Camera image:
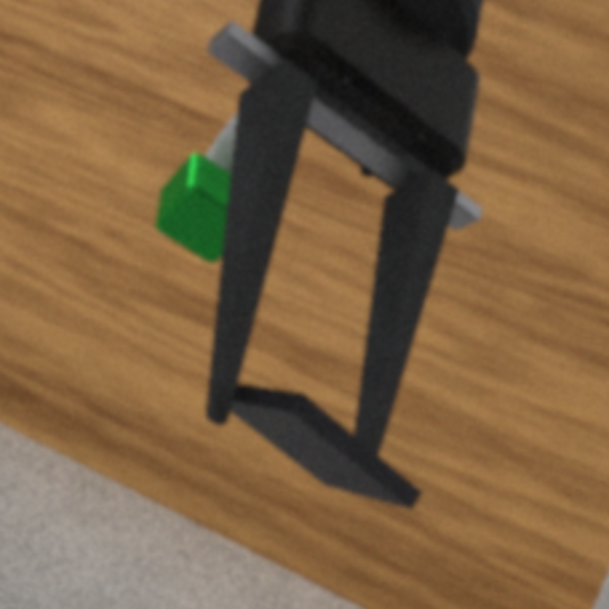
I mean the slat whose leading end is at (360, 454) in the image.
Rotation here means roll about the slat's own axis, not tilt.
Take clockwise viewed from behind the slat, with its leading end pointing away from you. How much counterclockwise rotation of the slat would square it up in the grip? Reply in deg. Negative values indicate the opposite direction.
-10.2

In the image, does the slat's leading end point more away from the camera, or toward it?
toward

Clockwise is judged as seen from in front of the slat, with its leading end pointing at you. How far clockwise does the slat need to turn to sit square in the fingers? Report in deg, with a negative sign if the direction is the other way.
-10.2

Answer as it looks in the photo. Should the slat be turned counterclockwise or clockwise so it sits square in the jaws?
counterclockwise

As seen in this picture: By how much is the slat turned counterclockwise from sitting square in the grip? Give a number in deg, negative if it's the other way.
-10.2
